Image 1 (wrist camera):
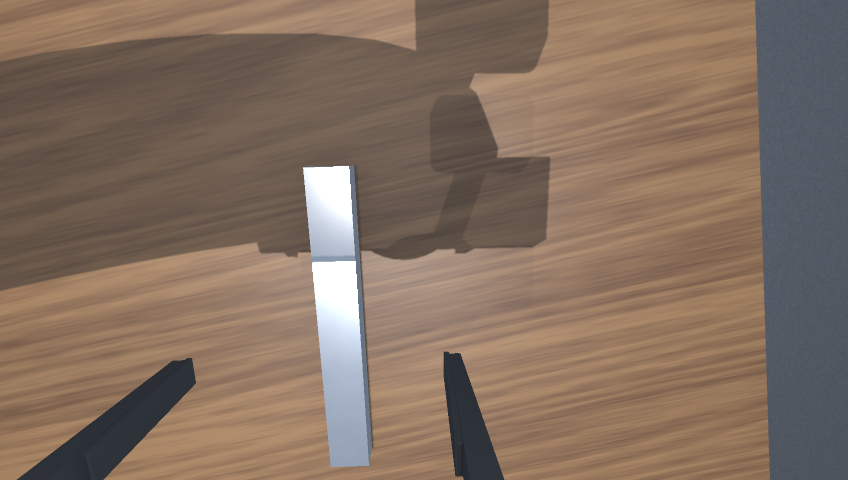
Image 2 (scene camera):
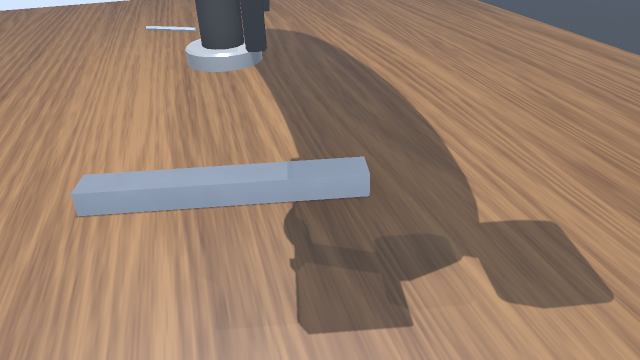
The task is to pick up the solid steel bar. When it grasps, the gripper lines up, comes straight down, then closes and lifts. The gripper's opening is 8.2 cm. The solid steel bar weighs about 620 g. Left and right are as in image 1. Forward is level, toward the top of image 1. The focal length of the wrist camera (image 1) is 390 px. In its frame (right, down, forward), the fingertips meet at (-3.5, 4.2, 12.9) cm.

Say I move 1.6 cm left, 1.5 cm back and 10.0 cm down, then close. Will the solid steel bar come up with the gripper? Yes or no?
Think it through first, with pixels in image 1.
Open fingertips: (265, 300) and (405, 296)
Their height above the table: 1.4 cm
Way in: clear.
The fingers overlap it by 0.3 cm from their tips.
Width at the pads: 2.4 cm
Once gripped, the pads press on it head-on.
Weight: about 620 g
Center of mass: (341, 324), 1.9 cm horizontally from the middle of where it's gripped
The pads can hold that.
Answer: Yes
